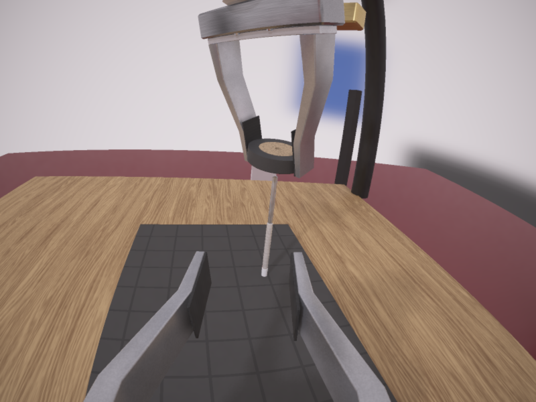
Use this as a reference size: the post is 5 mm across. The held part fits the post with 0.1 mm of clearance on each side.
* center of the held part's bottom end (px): [276, 161]
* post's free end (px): [275, 175]
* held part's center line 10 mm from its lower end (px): [277, 151]
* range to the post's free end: 26.2 cm
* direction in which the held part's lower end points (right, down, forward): [-0.13, 0.84, 0.53]

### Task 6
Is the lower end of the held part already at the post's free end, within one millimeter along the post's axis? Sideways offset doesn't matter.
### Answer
no
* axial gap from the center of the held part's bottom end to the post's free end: 15 mm
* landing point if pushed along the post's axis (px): [274, 177]
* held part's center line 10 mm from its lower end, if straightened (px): [277, 150]

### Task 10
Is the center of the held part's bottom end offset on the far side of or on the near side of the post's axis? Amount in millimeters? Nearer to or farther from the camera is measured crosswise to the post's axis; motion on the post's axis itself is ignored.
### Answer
Hard to tell from this view: somewhere between 18 mm to the near side and 3 mm to the near side. I'd look again from closer, or from another side.

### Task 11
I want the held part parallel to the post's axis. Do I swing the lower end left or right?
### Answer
right

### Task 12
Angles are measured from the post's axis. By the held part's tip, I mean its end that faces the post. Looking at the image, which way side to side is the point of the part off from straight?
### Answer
Left

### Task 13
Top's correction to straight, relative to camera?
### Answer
10.0° away from the camera.

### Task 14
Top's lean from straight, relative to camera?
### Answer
10.0° toward the camera.
